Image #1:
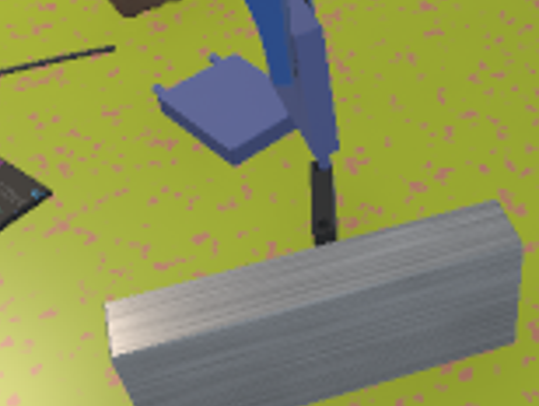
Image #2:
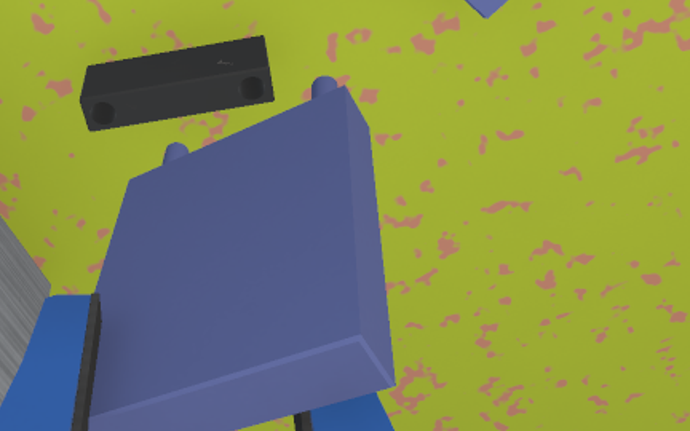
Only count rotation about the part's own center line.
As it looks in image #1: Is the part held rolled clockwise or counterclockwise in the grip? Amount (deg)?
32° counterclockwise
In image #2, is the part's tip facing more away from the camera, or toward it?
Away
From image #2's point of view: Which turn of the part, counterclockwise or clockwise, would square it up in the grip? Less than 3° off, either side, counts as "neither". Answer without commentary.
Clockwise
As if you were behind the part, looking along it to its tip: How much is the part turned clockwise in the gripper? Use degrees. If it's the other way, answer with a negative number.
-32
